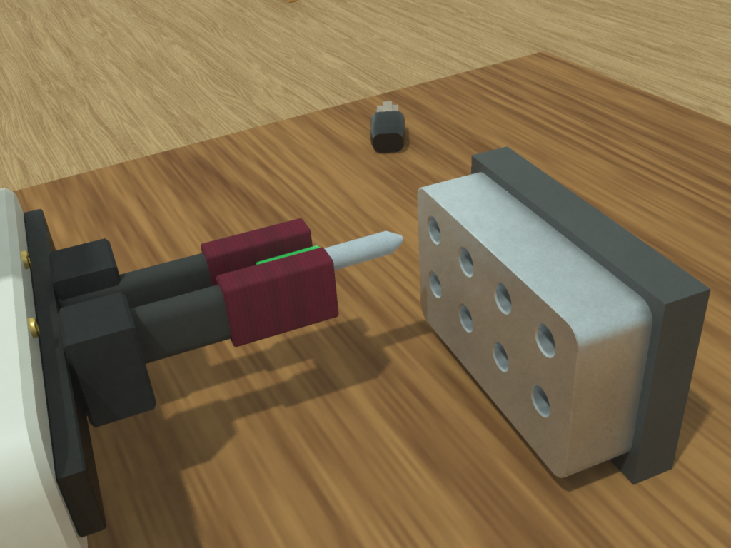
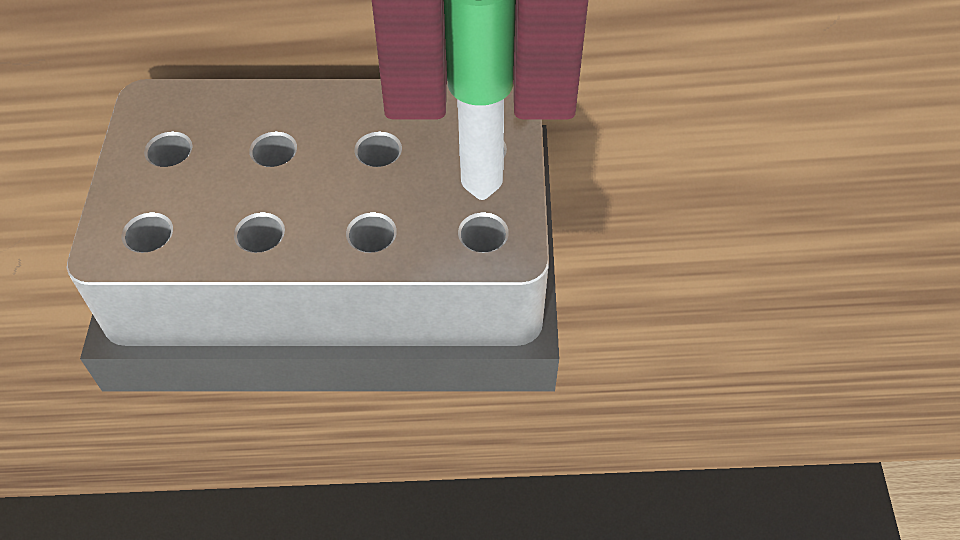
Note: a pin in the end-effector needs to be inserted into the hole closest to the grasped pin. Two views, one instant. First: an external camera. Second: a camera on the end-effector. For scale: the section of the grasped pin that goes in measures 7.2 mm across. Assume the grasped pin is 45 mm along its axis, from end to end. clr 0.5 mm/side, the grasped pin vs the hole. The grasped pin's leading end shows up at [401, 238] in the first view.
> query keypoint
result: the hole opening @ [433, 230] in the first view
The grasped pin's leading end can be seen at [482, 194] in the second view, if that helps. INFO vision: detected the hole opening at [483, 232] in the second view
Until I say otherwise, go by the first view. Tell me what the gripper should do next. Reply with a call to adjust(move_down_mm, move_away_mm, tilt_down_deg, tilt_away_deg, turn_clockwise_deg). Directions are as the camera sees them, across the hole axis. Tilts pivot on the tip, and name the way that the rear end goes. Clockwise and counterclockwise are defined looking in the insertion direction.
adjust(0.2, 0.4, 0, 0, 0)
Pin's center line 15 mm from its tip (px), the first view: [356, 251]
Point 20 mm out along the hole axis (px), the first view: [374, 246]
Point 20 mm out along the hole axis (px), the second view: [483, 158]
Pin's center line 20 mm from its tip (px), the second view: [480, 112]
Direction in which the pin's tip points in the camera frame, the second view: [0.01, 0.58, 0.81]
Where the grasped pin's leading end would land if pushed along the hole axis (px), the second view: [482, 233]
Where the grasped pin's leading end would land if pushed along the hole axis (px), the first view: [434, 229]
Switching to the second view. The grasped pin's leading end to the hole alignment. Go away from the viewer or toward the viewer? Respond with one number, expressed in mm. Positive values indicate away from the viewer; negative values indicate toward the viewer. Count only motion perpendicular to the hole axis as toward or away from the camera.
0
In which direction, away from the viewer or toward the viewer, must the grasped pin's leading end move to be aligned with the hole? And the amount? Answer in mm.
0 mm
